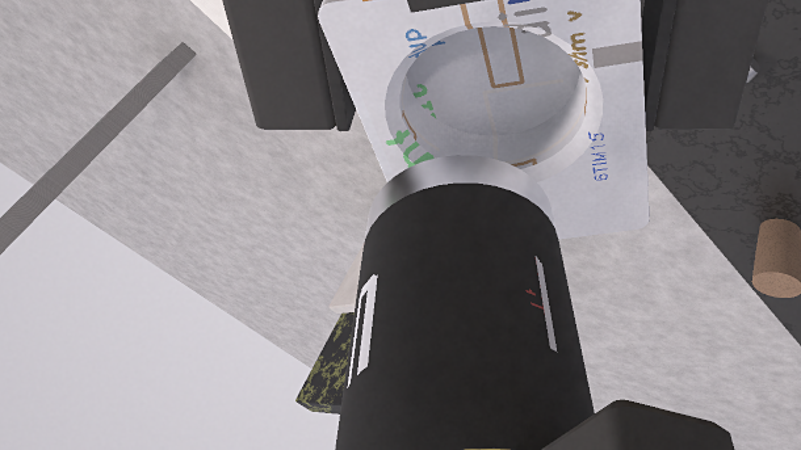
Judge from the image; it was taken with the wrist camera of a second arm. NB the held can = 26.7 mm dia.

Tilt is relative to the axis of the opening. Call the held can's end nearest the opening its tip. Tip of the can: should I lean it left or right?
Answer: Right.

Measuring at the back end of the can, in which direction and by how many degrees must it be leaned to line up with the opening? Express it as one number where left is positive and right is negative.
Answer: +3°

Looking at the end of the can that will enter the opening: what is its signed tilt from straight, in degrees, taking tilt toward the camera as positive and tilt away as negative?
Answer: -5°

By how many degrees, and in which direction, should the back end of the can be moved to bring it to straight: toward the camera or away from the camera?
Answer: 5°, away from the camera

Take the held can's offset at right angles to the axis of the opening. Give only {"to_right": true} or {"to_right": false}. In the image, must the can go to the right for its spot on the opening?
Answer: {"to_right": true}

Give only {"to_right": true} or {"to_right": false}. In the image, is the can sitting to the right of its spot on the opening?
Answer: {"to_right": false}

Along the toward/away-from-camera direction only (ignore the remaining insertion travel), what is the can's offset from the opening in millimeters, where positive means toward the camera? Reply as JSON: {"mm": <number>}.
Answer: {"mm": -11}

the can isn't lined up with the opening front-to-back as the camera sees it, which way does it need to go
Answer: forward, toward the camera

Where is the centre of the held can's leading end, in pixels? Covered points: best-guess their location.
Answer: (460, 217)

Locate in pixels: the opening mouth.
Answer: (494, 114)

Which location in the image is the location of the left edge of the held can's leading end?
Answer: (383, 220)

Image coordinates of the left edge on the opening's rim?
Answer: (398, 113)

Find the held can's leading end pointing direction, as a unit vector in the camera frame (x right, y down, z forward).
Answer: [-0.07, -0.56, 0.82]

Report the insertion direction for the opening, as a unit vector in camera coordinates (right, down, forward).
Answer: [-0.01, -0.64, 0.77]

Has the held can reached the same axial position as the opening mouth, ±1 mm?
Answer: No

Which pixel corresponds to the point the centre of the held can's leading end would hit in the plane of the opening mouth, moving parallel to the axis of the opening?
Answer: (462, 166)

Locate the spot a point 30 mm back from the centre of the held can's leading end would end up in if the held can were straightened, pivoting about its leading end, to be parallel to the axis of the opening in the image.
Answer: (453, 427)
